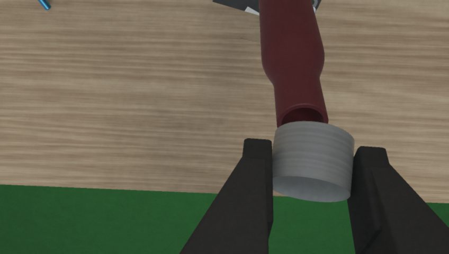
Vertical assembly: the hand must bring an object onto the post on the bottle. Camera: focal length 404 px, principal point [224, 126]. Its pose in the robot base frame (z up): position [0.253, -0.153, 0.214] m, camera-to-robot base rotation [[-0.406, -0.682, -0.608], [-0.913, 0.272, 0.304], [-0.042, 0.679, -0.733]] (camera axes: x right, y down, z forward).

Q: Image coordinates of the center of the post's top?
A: [302, 123]
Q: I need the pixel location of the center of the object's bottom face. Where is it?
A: [314, 137]
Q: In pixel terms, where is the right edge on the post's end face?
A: [328, 119]
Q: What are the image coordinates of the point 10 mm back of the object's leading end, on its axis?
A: [308, 180]
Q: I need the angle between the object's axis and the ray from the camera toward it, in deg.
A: 67 deg
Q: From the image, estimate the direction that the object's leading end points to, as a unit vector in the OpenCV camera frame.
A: [0.20, -0.90, 0.38]
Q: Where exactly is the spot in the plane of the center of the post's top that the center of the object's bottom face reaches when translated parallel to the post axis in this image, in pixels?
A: [310, 116]
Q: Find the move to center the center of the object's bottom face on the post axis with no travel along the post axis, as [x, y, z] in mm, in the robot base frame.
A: [-1.6, 2.4, 0.0]
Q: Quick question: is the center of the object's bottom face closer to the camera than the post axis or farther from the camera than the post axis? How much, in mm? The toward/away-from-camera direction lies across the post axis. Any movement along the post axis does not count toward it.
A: closer, 2.0 mm
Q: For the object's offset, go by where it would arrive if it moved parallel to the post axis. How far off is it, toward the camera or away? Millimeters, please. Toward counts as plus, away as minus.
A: +2.0 mm
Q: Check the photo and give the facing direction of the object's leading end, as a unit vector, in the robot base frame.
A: [0.30, -0.31, -0.90]
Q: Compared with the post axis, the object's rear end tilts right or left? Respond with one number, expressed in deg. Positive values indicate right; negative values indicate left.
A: -15
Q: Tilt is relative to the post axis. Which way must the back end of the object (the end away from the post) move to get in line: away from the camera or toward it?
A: Toward it
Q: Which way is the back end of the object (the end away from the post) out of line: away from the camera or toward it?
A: Away from the camera
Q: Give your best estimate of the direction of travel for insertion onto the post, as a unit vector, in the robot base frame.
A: [0.00, 0.00, -1.00]
